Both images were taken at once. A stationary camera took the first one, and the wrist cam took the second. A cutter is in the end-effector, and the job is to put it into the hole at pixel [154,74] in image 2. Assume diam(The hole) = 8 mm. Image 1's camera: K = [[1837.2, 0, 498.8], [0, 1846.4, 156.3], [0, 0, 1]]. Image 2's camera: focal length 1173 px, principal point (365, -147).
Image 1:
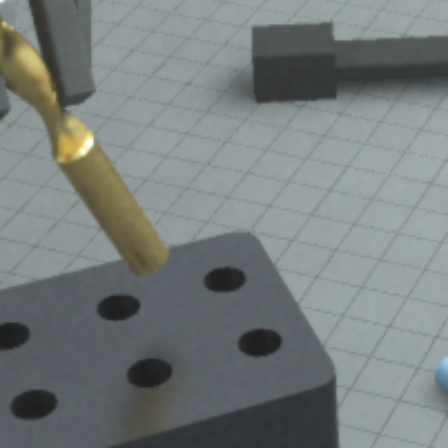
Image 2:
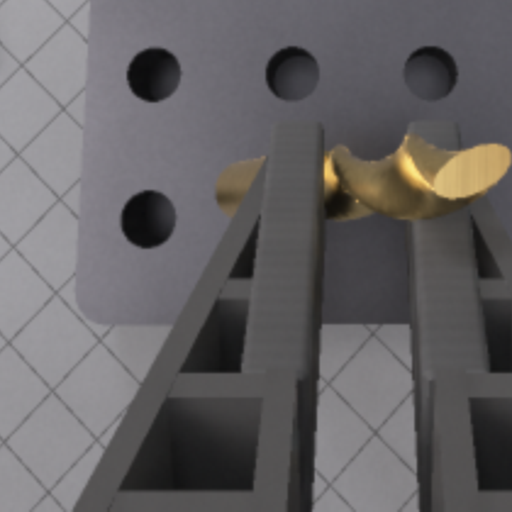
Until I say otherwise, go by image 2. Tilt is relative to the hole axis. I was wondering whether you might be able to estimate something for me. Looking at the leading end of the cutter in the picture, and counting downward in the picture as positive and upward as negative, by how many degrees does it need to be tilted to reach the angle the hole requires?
-3°
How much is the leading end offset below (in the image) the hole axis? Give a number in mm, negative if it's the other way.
+16.1
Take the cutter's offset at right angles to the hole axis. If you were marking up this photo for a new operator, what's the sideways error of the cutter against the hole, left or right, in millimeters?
Right, 14.6 mm
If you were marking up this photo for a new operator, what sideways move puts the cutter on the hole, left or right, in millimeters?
Left, 14.6 mm
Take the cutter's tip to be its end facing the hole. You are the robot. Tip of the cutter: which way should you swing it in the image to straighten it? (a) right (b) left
a
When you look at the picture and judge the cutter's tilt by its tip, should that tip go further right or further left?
The tip should go further right.
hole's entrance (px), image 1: (259, 342)
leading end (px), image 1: (150, 261)
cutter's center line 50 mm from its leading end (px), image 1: (18, 65)
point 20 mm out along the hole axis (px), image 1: (253, 252)
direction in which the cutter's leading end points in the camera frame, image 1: [0.30, 0.67, 0.68]
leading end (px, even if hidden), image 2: (241, 190)
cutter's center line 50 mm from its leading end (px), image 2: (380, 178)
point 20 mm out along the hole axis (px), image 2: (127, 64)
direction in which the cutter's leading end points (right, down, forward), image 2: [-0.36, 0.28, 0.89]
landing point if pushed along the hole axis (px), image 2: (249, 188)
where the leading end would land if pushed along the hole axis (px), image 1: (156, 312)
